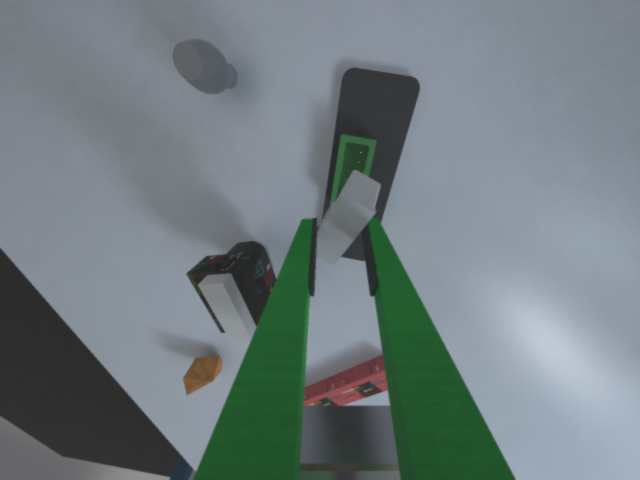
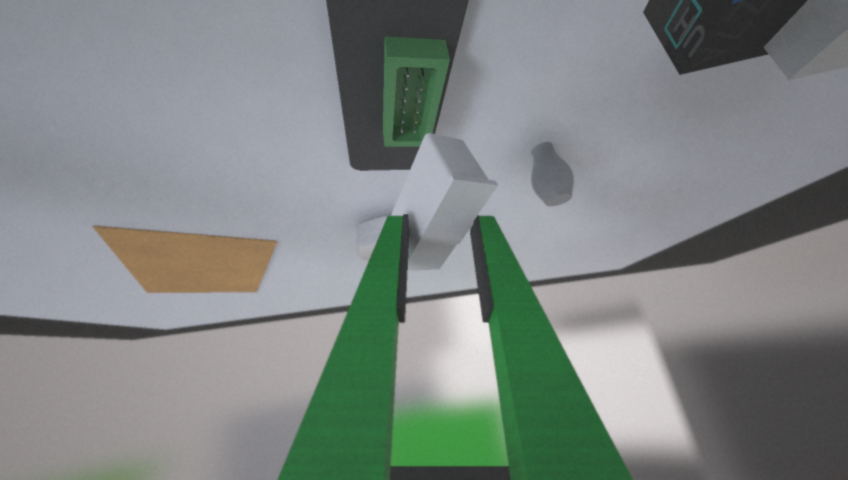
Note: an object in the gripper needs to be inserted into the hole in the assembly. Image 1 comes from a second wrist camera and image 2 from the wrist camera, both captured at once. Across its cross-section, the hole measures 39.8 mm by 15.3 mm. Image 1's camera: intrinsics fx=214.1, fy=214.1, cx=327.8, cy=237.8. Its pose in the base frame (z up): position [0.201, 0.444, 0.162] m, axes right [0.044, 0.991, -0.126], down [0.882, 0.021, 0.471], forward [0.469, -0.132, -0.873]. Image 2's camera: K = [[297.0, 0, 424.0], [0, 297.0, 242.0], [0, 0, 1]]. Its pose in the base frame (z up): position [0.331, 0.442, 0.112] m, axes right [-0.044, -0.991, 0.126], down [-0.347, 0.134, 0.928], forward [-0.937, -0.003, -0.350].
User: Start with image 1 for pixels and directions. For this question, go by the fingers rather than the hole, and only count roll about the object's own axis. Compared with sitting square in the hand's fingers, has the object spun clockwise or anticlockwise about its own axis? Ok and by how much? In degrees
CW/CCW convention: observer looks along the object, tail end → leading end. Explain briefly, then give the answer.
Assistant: Across its leading end, its midline runs from [336, 199] to [361, 212]
Square in the fingers, that would run from [335, 203] to [362, 208]
So it's rolled about 23° clockwise
Answer: Clockwise, 23 degrees
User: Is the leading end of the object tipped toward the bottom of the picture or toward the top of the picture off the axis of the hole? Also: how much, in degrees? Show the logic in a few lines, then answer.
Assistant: Leading end at [349, 206]
20 mm back along its center line: [338, 230]
If it were straight, that would be at [347, 221]
The difference has a component of 10.5 px toward the bottom of the picture
At about 2.04 px/mm, that's 10.5 / 2.04 = 5.1 mm
Its tail end leans asin(5.1 / 20) = 15° that way, so its leading end points toward the top of the picture
Answer: Up, 15 degrees
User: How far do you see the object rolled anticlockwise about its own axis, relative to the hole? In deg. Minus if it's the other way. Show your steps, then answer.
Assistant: Across its leading end, its midline runs from [336, 199] to [361, 212]
Matched to the hole, that would run from [335, 202] to [362, 209]
So it's rolled about 18° clockwise
Answer: -18
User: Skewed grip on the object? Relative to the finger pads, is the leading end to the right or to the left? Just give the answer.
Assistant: Right
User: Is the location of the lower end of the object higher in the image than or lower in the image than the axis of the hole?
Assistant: Lower
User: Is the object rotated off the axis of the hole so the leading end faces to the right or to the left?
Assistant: Right
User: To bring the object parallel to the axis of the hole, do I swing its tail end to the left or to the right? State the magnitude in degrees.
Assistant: Right, 11 degrees
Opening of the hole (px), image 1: [351, 175]
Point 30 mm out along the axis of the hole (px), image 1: [349, 187]
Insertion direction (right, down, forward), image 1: [0.13, -0.47, 0.87]
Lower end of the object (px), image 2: [423, 184]
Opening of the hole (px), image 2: [412, 109]
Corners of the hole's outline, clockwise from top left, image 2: [396, 66], [438, 68], [423, 141], [392, 141]
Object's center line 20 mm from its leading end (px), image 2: [442, 225]
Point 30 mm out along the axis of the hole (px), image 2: [420, 169]
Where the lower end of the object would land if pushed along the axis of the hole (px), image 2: [410, 97]
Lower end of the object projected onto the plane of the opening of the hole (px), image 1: [351, 185]
